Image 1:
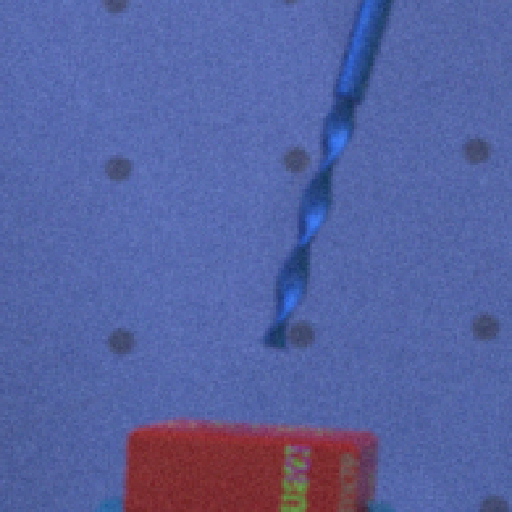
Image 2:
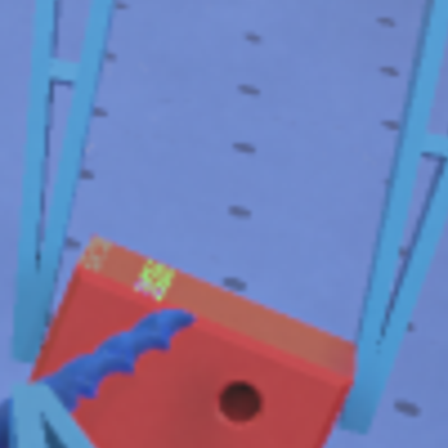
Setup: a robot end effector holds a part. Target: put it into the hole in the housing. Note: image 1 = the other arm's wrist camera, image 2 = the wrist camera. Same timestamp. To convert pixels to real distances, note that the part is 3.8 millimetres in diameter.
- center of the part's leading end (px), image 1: (272, 347)
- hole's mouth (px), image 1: (209, 429)
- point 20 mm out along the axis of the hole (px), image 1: (218, 271)
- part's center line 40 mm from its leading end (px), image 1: (370, 21)
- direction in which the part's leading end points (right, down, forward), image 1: [-0.28, 0.96, 0.07]
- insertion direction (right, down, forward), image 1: [-0.05, 0.99, 0.10]
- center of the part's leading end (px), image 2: (177, 321)
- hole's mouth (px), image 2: (239, 404)
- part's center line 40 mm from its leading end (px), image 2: (15, 421)
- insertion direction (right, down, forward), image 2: [0.19, -0.22, 0.96]
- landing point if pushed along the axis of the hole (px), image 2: (186, 296)
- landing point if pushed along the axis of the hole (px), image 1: (267, 437)
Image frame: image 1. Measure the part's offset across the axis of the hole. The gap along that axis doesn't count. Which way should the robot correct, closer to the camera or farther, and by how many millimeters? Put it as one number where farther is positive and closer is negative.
+9 mm
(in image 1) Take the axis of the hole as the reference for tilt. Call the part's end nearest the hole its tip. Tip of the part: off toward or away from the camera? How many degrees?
Toward, 2°
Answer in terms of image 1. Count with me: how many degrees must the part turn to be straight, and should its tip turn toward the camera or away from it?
2 degrees, away from the camera.
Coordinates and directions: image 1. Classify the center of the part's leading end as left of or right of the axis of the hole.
right
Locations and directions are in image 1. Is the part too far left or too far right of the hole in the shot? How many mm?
Right, 7 mm
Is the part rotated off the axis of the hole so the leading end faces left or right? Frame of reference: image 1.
left
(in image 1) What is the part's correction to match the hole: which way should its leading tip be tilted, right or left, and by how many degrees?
Right, 13 degrees
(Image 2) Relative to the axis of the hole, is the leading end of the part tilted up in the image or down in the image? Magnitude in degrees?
down, 1 degree
